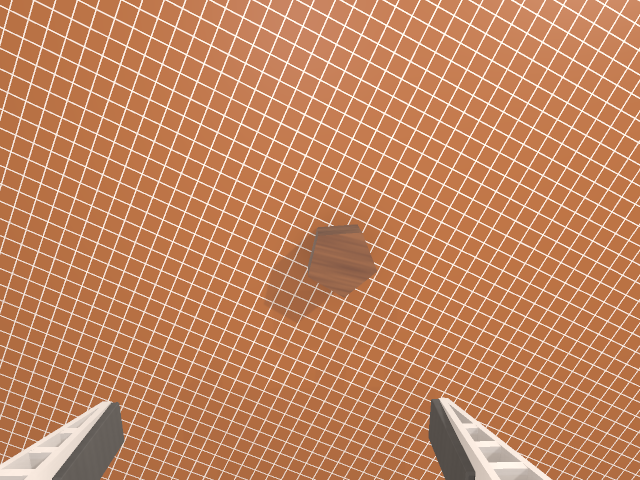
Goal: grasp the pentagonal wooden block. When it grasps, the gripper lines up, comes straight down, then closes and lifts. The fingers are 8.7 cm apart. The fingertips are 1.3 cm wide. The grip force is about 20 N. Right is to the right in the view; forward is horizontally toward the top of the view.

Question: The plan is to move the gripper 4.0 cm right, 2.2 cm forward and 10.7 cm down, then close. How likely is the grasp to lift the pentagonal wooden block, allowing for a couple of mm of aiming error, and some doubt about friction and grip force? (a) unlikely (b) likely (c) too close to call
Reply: b
